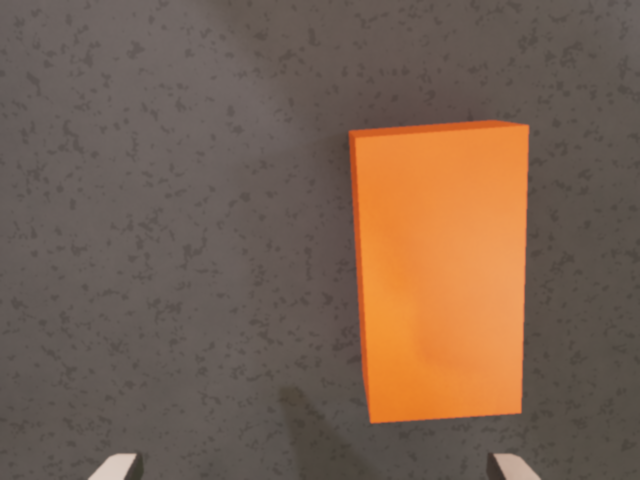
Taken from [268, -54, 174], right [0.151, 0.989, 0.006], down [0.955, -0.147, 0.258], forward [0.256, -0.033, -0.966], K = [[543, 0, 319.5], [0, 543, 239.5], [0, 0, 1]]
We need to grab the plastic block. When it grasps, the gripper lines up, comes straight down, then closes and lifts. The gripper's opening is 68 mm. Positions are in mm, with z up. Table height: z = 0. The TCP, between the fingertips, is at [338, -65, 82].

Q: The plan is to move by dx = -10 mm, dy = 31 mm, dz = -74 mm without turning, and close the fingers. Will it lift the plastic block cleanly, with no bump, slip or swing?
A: Yes

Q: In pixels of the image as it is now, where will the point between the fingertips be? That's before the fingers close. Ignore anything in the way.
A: [405, 273]

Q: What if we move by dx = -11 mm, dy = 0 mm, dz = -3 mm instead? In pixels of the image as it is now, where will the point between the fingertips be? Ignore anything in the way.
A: [307, 406]

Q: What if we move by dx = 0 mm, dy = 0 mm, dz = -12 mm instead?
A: [315, 426]

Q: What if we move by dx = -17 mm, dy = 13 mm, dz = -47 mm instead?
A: [354, 291]
